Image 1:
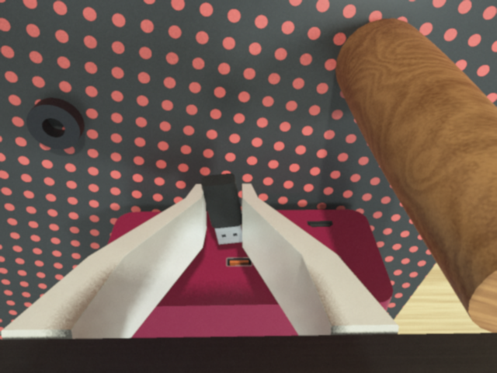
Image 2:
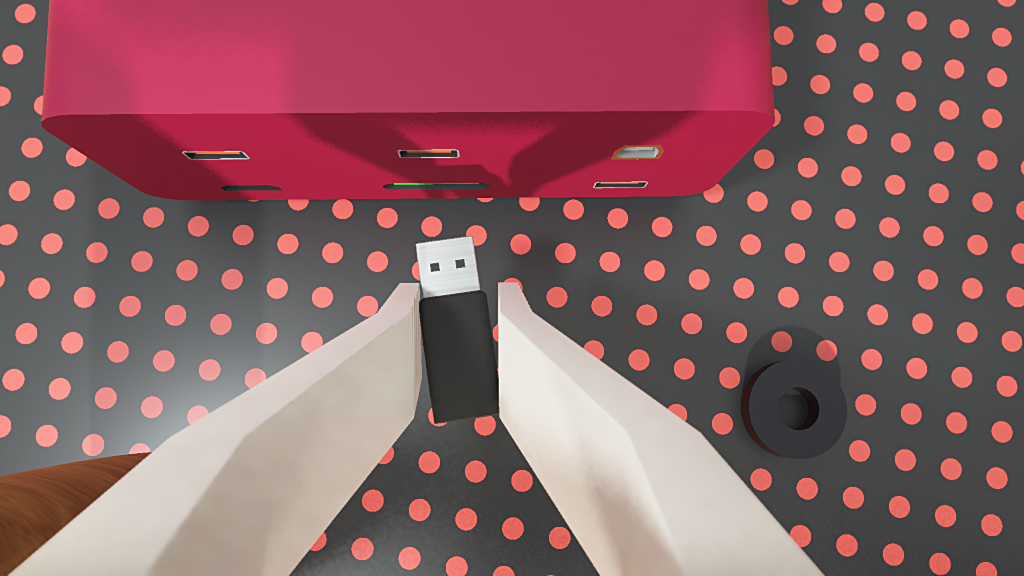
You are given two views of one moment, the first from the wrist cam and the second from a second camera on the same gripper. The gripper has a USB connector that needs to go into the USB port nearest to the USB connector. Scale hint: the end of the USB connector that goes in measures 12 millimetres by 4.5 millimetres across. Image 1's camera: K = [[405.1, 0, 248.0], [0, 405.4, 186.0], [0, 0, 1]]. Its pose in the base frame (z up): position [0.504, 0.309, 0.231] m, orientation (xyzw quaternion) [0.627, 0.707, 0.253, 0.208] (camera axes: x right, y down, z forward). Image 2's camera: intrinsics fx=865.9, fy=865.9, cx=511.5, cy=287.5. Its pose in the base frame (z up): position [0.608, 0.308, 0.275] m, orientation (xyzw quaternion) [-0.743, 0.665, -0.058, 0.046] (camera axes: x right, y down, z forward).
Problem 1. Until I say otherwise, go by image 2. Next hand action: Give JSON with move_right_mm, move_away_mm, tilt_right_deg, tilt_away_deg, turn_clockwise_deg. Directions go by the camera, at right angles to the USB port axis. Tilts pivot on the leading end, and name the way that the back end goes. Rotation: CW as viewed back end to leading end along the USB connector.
{"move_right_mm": -3.3, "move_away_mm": 4.4, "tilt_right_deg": -7, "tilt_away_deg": 3, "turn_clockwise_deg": 0}
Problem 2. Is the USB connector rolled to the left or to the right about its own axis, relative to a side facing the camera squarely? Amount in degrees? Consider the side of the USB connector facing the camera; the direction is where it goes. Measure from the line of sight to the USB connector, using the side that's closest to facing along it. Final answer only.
left, 1 degree
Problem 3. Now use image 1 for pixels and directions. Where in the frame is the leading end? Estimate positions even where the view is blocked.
(231, 239)
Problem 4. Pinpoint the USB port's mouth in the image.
(239, 261)
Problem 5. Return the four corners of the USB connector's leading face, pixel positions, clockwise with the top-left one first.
(219, 237), (243, 234), (244, 242), (218, 244)
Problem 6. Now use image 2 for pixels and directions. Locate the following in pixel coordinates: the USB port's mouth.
(428, 153)
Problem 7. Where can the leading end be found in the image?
(444, 241)
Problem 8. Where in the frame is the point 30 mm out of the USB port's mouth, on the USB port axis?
(429, 289)
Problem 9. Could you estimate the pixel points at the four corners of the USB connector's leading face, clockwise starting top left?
(415, 242), (472, 235), (473, 240), (417, 247)
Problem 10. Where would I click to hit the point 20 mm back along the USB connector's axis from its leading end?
(457, 334)
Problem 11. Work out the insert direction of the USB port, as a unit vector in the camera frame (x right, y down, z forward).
[-0.02, -0.99, 0.15]
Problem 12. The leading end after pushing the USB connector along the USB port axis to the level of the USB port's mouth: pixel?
(444, 147)
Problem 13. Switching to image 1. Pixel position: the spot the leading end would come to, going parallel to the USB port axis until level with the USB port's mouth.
(232, 268)
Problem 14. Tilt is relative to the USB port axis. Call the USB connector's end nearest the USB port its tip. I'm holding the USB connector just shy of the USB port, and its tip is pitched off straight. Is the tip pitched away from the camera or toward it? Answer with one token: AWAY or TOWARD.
AWAY
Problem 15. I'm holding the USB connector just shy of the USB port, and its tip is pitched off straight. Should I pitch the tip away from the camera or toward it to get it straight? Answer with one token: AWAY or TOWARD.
TOWARD
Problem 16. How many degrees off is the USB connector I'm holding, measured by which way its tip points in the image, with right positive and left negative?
8°
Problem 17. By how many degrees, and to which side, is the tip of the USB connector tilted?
8° to the right
